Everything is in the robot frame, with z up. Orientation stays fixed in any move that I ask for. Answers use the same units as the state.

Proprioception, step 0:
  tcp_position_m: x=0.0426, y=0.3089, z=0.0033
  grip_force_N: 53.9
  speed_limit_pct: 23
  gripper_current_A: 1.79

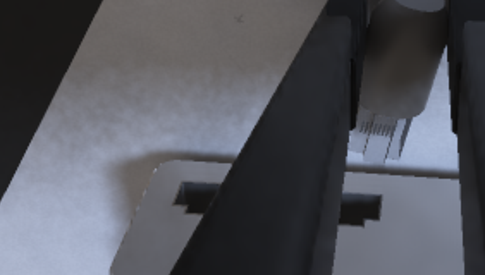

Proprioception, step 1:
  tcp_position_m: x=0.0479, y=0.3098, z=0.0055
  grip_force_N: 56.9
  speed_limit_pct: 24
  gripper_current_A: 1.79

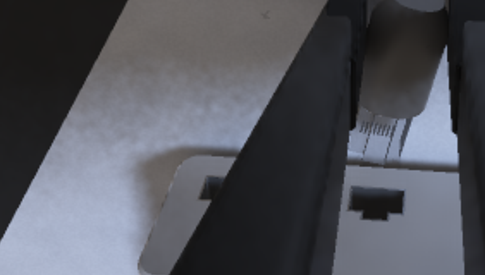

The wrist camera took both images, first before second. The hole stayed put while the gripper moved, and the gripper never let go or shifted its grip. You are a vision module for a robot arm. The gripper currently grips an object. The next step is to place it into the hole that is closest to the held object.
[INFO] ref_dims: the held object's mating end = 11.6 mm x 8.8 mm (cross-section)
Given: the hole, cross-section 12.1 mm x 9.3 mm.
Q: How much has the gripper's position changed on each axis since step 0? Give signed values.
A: x=0.0053, y=0.0009, z=0.0022

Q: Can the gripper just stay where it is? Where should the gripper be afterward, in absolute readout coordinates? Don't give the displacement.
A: x=0.0479, y=0.3098, z=0.0055
